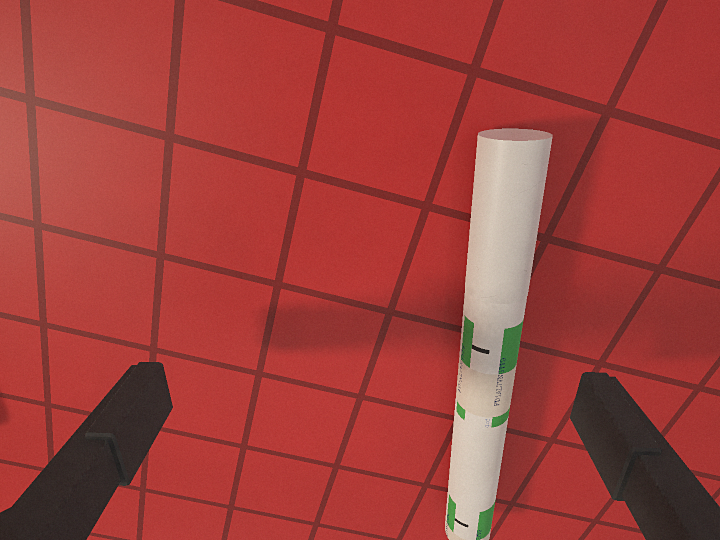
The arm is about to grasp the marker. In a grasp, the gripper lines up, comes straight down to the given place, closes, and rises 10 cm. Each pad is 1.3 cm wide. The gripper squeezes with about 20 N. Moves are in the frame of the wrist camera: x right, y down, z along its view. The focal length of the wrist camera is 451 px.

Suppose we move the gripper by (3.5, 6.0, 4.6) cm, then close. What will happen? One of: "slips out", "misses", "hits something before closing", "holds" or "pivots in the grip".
holds

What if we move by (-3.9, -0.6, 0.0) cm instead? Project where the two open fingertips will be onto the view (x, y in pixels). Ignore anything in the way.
(21, 360) and (424, 370)
